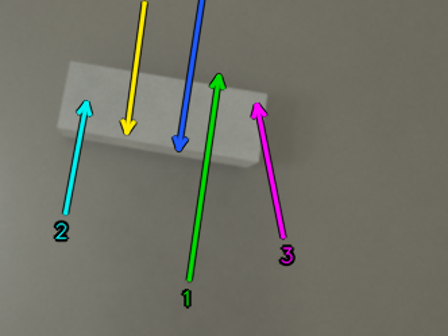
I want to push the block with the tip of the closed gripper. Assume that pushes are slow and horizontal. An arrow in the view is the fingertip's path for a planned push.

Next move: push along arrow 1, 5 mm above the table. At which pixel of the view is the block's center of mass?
(161, 115)

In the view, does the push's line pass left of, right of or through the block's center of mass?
Right of it

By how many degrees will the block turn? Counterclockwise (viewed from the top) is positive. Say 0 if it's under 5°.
58
